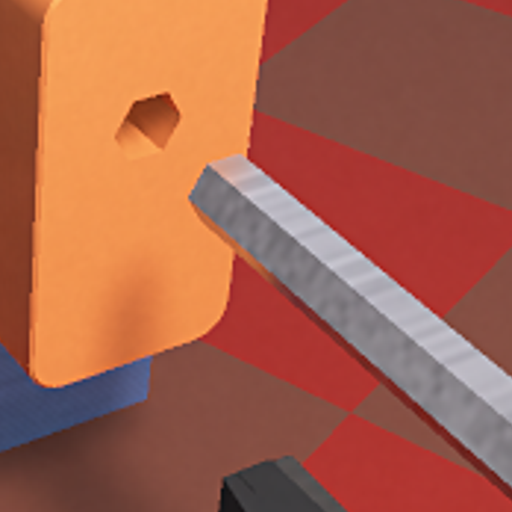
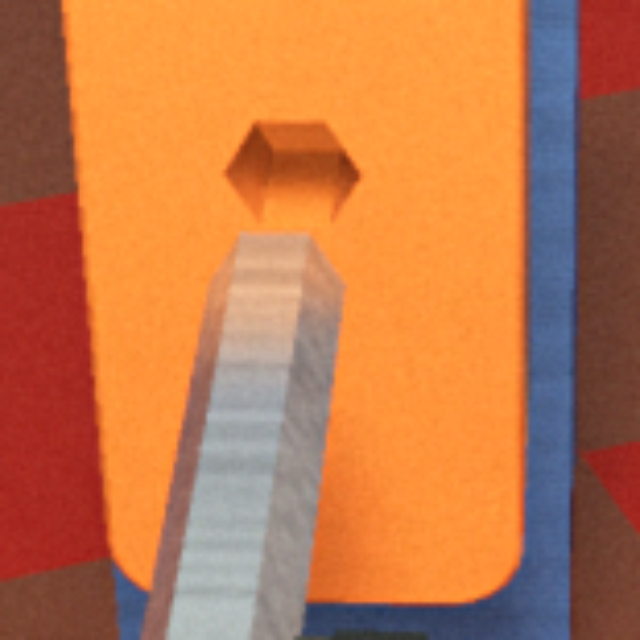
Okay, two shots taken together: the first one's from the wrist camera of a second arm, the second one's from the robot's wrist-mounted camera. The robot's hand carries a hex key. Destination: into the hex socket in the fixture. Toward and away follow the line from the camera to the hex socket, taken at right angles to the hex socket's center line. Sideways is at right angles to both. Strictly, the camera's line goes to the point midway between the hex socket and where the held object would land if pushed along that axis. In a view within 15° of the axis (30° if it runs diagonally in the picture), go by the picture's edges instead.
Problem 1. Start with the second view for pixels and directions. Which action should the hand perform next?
It's lined up and straight, so guide it straight in.

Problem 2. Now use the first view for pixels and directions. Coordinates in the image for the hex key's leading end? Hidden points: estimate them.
(217, 185)

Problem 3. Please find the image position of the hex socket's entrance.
(148, 126)

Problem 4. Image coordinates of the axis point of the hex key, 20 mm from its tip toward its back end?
(377, 323)

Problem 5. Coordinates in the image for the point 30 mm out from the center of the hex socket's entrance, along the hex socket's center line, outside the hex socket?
(375, 326)

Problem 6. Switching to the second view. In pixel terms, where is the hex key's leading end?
(278, 279)

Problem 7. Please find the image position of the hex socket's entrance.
(292, 174)

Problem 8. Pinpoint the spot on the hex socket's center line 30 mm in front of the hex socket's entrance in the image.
(232, 533)

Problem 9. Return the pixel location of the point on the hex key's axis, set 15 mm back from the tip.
(249, 462)

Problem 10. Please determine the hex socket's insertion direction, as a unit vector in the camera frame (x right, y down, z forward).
[0.01, -0.57, 0.82]

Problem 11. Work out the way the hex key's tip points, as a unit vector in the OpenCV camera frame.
[0.00, -0.56, 0.83]

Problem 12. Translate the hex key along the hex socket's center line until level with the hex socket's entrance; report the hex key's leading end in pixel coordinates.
(295, 173)

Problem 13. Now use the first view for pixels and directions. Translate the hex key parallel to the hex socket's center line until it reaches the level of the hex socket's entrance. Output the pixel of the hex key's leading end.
(149, 125)

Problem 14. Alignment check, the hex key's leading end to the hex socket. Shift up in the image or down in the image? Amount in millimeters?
0 mm
